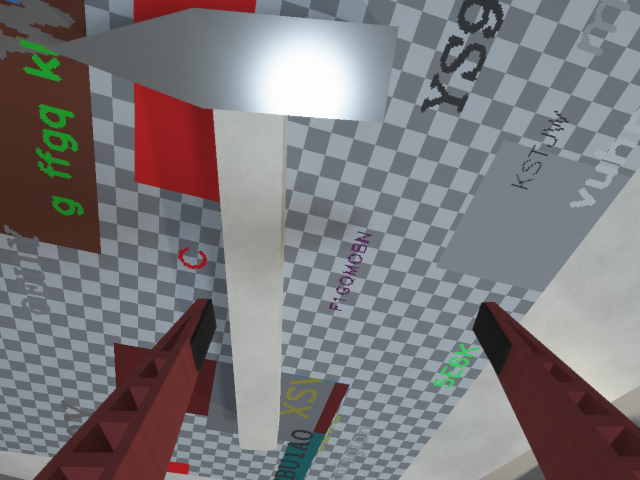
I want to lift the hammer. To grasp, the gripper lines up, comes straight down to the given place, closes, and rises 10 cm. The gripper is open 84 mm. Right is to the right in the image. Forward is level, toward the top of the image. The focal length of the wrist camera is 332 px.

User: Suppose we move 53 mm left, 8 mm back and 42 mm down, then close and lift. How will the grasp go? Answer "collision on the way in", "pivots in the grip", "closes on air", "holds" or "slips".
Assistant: pivots in the grip
